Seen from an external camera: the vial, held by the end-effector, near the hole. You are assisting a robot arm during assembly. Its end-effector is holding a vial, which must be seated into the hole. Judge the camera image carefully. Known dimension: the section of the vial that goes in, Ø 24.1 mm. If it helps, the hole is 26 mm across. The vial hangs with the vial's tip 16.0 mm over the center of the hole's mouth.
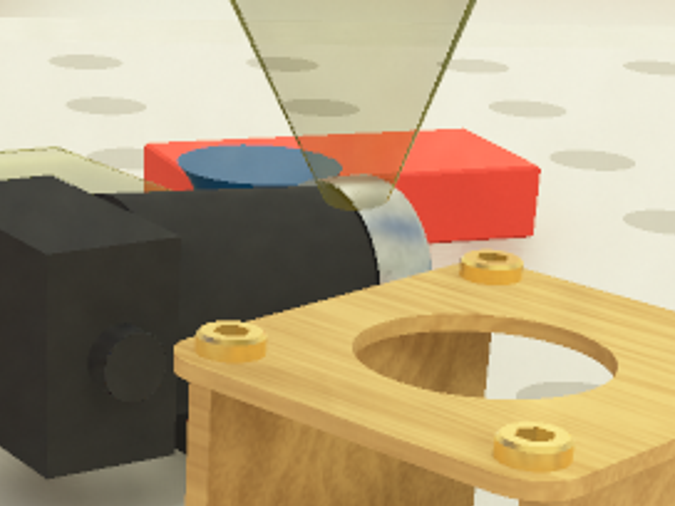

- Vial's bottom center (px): [356, 197]
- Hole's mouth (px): [484, 354]
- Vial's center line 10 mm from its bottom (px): [355, 90]
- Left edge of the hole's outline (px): [352, 344]
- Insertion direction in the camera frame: [-0.04, 0.87, 0.49]
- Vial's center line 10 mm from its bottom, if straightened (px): [364, 84]
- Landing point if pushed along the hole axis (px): [344, 365]
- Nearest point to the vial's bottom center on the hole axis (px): [501, 189]
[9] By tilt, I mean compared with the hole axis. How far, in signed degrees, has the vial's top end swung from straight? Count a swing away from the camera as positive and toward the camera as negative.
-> -9.6°
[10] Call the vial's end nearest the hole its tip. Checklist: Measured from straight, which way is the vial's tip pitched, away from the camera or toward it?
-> The tip is pitched 9.6° away from the camera.
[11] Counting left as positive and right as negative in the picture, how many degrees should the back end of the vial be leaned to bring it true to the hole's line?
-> -4.2°
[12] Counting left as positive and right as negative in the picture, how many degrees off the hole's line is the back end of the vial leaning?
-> 4.2°
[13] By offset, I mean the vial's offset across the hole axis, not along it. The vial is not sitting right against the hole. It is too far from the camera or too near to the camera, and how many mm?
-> Too near to the camera, by 6 mm.
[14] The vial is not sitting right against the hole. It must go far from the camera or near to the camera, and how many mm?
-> Far from the camera, by 6 mm.
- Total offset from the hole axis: 1.5 cm
